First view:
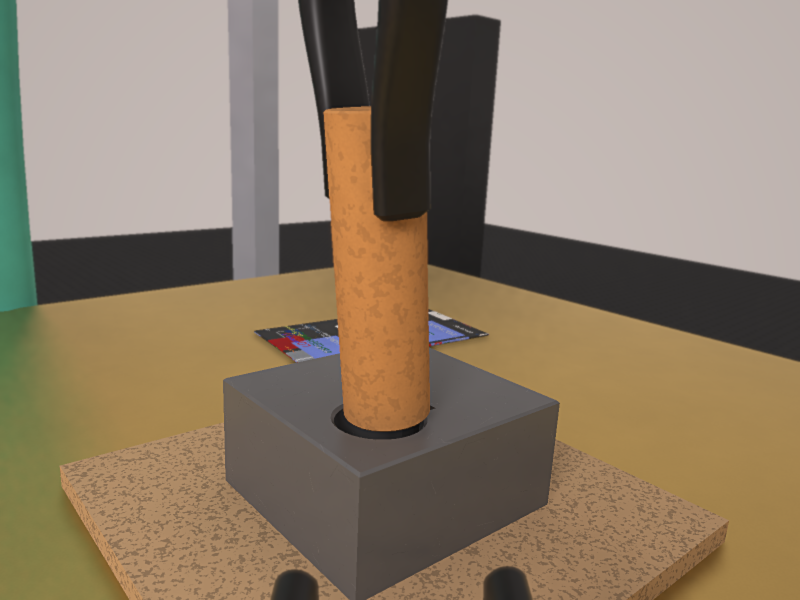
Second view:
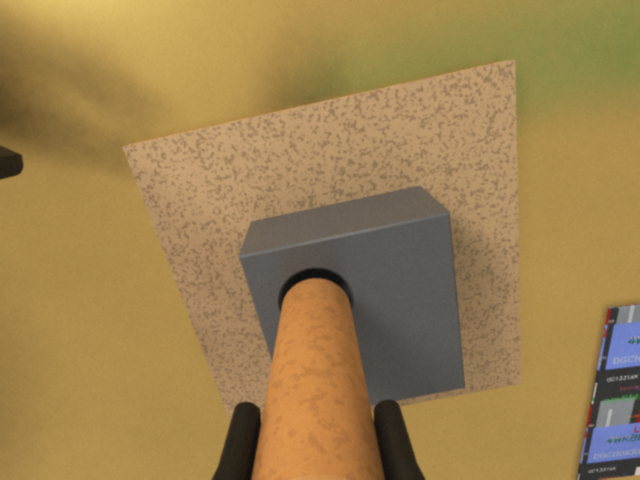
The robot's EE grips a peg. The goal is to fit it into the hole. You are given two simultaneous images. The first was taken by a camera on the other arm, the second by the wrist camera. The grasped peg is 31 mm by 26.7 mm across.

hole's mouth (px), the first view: (379, 417)
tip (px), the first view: (387, 410)
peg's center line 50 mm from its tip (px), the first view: (380, 253)
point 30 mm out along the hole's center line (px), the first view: (383, 324)
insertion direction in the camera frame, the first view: [-0.05, 0.96, 0.26]
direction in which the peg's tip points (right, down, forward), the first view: [0.03, 0.94, 0.33]
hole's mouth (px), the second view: (316, 301)
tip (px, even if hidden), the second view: (316, 309)
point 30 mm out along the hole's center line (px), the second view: (318, 349)
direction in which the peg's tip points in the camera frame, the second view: [-0.01, -0.28, 0.96]
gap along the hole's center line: 1.8 mm
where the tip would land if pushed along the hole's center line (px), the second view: (316, 307)
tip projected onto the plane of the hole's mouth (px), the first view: (386, 415)
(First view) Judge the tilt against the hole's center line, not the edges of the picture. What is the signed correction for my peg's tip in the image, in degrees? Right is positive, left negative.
-4°
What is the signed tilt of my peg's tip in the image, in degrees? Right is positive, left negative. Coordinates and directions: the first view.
4°
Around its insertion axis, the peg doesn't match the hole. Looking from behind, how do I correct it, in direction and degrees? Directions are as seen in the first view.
Clockwise by 13°
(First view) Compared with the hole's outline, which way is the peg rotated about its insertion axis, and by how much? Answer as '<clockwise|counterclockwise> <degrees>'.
counterclockwise 13
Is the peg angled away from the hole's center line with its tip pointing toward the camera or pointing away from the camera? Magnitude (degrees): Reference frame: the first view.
away, 4°
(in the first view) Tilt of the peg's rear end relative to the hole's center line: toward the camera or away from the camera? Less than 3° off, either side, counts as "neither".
toward
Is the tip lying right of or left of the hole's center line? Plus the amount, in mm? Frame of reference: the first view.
right, 2.3 mm
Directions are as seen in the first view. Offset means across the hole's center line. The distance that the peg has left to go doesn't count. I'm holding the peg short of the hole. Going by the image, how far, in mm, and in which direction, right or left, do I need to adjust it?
2.3 mm, left
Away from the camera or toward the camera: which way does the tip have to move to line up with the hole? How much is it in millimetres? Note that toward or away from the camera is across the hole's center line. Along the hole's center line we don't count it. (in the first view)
toward, 1.2 mm
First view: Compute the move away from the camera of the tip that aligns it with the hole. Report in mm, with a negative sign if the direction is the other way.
-1.2
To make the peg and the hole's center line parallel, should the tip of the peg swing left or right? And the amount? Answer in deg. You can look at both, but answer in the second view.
left, 1°
